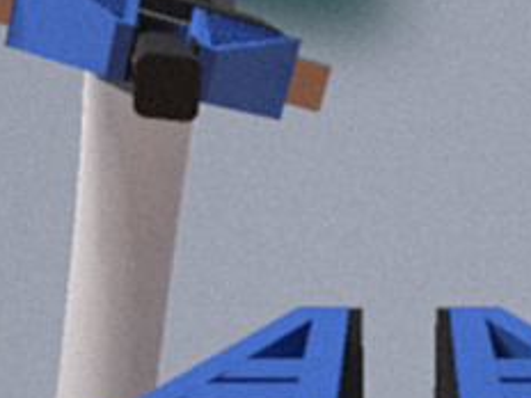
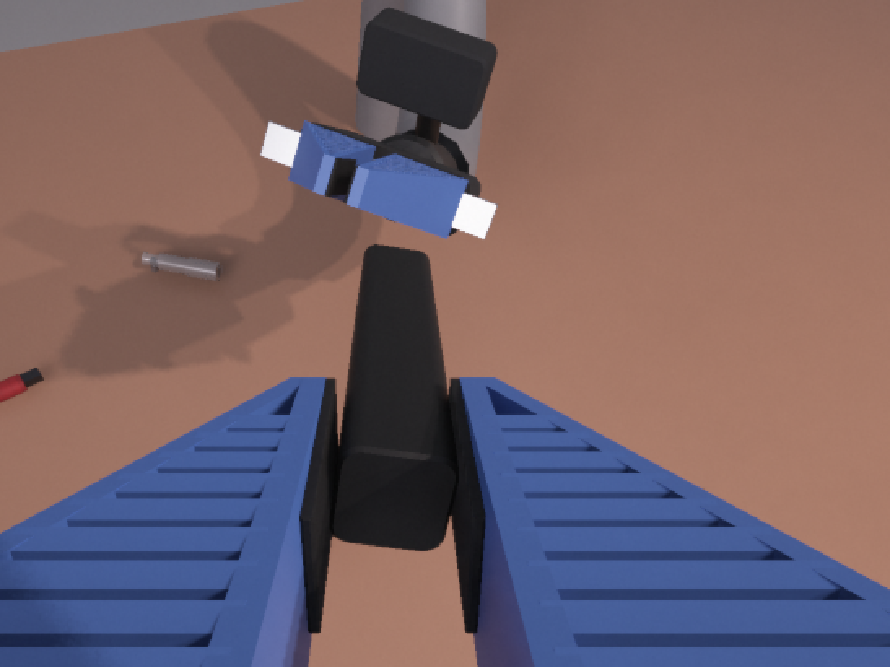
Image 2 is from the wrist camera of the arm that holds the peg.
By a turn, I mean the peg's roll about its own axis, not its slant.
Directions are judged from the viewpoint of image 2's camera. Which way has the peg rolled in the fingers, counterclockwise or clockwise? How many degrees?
9° clockwise
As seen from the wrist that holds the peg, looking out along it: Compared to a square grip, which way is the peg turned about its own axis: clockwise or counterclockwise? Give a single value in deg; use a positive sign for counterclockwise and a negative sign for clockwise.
-9
